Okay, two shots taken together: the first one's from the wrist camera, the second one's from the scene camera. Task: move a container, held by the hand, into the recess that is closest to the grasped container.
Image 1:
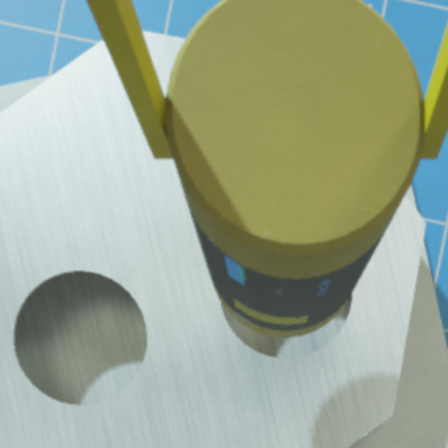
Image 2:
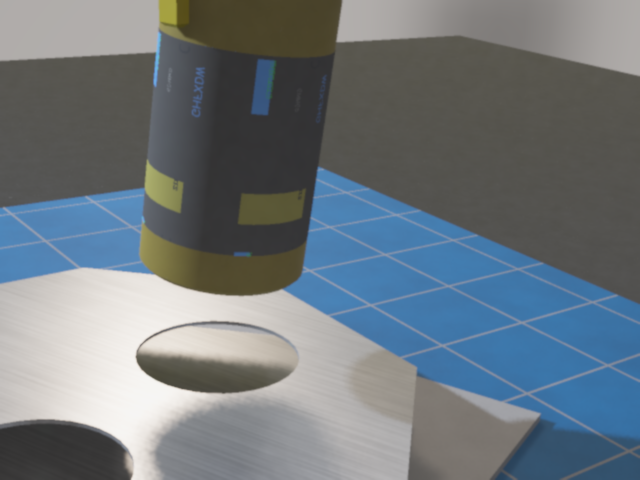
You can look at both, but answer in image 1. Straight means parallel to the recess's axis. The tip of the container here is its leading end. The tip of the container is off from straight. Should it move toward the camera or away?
toward

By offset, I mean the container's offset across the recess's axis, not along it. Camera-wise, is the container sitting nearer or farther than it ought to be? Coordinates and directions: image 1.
nearer

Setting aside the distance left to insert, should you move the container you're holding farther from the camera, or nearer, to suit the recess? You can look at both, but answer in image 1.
Farther

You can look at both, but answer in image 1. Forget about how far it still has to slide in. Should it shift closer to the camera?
No

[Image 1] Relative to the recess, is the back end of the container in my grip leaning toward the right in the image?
Yes

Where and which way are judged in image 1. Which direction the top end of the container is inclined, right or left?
It is inclined to the right.

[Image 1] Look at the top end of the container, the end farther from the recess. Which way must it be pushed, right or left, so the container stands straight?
Left
